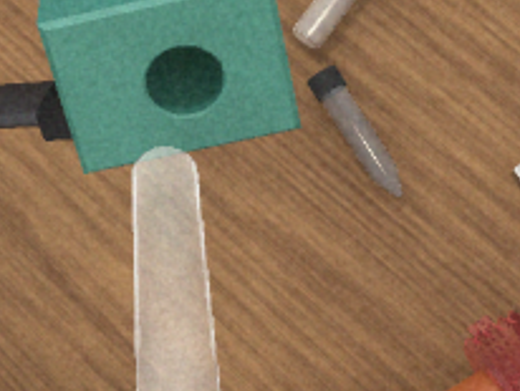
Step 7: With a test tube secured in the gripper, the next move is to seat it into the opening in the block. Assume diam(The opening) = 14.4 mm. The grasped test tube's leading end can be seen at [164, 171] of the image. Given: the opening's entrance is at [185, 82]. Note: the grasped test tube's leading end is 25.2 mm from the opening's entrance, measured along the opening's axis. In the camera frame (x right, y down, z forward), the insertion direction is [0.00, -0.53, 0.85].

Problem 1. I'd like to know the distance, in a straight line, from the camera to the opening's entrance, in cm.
22.7 cm
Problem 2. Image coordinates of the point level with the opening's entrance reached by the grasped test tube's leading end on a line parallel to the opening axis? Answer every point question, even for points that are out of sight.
[159, 97]
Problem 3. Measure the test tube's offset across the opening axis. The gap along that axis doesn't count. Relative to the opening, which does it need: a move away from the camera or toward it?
toward
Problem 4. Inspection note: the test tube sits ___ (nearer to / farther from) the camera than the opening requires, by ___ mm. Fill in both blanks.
Farther from, 2.7 mm
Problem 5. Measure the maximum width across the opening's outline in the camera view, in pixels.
78 px
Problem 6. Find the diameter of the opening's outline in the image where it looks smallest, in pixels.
68 px
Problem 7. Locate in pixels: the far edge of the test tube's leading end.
[166, 195]
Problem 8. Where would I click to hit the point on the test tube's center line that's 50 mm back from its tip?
[177, 372]
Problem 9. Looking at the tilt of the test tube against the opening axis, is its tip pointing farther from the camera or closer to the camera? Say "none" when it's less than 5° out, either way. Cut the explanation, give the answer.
none
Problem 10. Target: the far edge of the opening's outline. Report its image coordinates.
[187, 116]
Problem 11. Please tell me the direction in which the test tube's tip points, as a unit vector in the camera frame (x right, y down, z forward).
[0.00, -0.52, 0.85]
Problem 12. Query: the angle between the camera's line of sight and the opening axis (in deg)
29°
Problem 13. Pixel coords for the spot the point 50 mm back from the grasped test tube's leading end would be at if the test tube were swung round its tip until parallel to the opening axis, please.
[177, 375]
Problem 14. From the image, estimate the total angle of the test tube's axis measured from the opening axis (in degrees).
1°
